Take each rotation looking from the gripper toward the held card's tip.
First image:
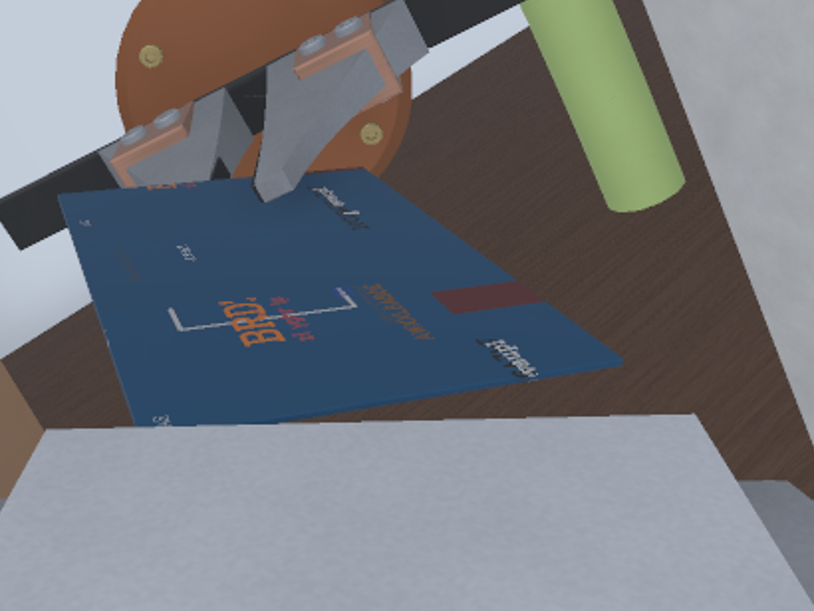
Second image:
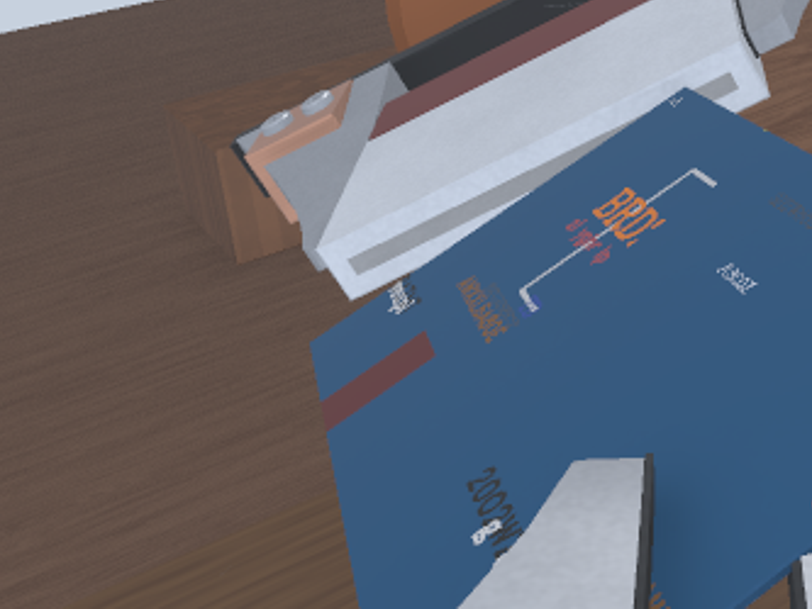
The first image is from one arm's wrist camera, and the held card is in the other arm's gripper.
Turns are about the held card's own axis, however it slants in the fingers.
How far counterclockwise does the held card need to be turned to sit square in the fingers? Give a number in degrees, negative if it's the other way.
-29
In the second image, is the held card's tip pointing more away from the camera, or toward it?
away
